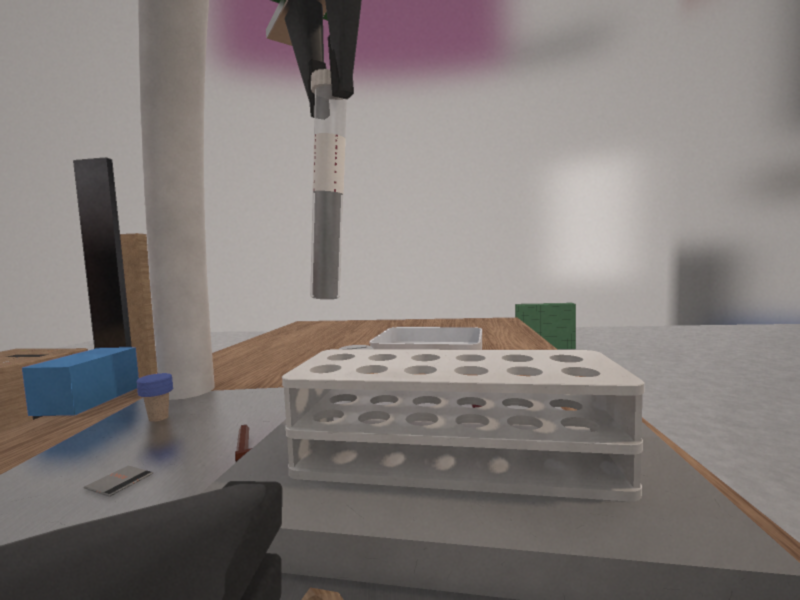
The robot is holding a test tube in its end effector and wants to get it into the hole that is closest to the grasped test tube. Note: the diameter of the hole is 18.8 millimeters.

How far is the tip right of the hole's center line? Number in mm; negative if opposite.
2
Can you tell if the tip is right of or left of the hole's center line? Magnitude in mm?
2 mm right
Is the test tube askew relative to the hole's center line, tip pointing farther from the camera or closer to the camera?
farther
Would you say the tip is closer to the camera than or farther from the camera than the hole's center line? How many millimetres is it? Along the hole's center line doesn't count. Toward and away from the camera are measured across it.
Unclear from this view: probably between 10 mm closer and 0 mm. I'd look again from closer, or from another side.
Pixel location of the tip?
(325, 297)
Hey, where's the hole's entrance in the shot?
(325, 368)
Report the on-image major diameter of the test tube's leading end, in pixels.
27
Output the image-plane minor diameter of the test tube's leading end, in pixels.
4
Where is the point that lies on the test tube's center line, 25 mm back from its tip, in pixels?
(326, 253)
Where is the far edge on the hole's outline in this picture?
(325, 364)
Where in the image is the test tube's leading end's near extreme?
(325, 299)
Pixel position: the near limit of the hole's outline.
(325, 373)
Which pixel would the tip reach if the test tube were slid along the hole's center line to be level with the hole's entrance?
(329, 370)
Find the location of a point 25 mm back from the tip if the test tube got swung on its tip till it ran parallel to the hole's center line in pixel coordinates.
(322, 253)
